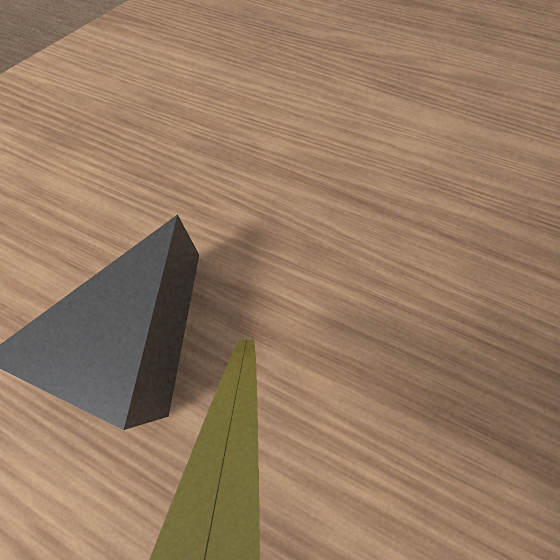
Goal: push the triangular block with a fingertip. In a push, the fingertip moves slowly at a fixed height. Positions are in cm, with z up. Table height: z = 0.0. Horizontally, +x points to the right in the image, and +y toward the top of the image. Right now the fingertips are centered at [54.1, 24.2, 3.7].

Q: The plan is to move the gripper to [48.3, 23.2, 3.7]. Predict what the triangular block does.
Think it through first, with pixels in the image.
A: The push goes from [247, 344] to [101, 368].
In the image, it goes mostly left.
The center of mass is at [128, 330]. Projected to the push's height, it's at [108, 322].
The push's line passes below the center of mass.
Pushing left, below the center of mass, turns it clockwise.
Answer: It slides, and turns clockwise by about 25° (seen from above).
